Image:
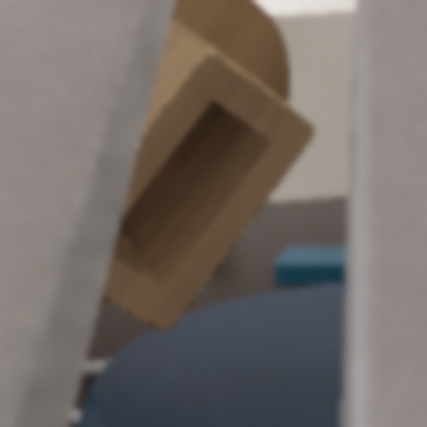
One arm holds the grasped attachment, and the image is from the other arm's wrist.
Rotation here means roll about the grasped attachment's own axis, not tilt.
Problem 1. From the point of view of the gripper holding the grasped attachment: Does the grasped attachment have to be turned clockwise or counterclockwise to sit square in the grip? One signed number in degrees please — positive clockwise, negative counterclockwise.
-20
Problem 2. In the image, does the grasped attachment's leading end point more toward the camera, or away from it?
toward
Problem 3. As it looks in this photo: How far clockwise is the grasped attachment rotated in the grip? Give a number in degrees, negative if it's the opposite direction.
-20
